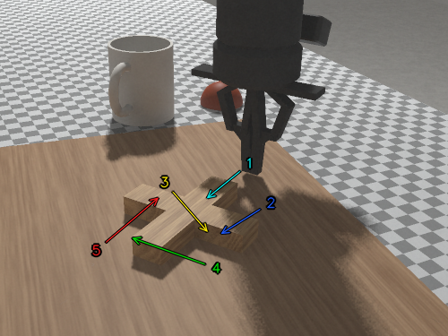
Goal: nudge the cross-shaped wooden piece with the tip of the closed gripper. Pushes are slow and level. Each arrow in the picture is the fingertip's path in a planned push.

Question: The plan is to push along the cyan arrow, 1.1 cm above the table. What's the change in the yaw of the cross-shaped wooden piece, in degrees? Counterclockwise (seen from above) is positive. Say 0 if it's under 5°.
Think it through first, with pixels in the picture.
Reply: The push goes from [239, 171] to [207, 197].
In the picture, it goes mostly left.
The center of mass is at [189, 216].
The push's line passes through the center of mass.
Pushing left, through the center of mass, slides it with almost no turn.
Answer: 0
